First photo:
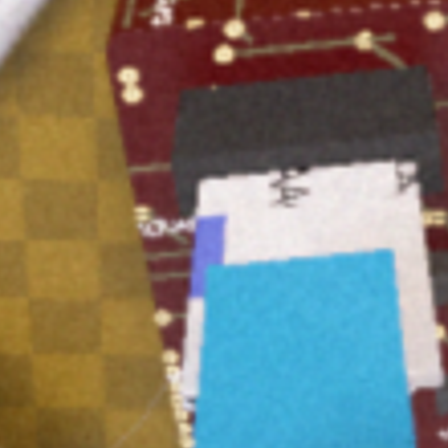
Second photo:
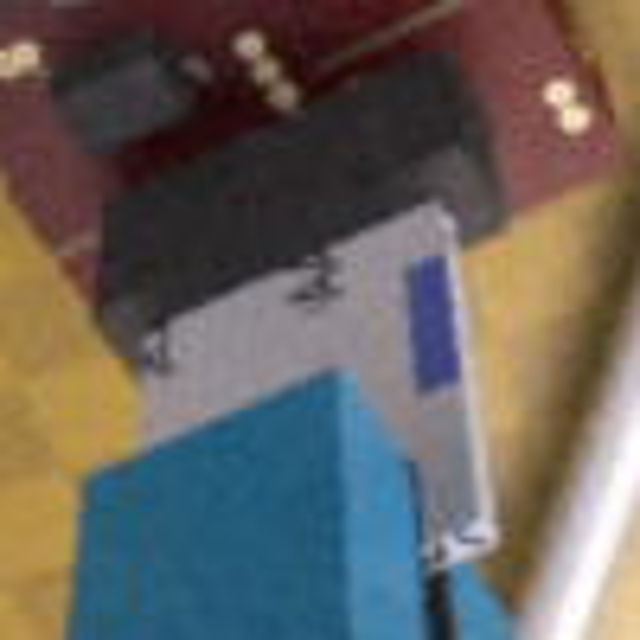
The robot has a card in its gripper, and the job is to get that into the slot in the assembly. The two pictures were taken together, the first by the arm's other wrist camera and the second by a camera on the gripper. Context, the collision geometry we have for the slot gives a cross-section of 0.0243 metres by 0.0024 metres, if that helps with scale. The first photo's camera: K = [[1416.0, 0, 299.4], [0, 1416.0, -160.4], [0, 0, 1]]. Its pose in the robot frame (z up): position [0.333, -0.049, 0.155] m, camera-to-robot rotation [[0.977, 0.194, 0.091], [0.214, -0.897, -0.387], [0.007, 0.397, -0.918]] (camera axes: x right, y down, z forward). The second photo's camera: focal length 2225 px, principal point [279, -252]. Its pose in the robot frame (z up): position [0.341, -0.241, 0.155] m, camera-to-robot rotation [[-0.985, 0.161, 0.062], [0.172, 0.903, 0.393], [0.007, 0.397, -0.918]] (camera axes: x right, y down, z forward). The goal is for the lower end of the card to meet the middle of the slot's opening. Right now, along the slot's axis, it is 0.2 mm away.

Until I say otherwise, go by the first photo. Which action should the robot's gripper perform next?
It's lined up and straight, so guide it straight in.
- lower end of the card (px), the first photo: [307, 176]
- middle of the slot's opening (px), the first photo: [307, 176]
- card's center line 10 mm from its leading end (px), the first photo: [308, 234]
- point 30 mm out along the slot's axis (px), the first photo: [311, 373]
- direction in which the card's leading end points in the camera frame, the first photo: [-0.01, -0.40, 0.92]
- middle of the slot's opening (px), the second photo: [297, 273]
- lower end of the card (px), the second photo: [297, 275]
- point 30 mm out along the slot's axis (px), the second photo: [304, 583]
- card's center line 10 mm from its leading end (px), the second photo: [299, 366]
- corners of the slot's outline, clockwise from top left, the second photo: [142, 329], [440, 192], [455, 217], [159, 352]
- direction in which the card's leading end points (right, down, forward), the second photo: [-0.01, -0.40, 0.92]
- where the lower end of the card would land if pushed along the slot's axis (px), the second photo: [297, 273]
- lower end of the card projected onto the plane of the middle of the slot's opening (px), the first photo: [307, 176]

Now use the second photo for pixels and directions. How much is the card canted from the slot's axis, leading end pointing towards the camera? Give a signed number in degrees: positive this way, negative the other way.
0

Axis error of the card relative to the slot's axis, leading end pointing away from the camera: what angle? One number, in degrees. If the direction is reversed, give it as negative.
0
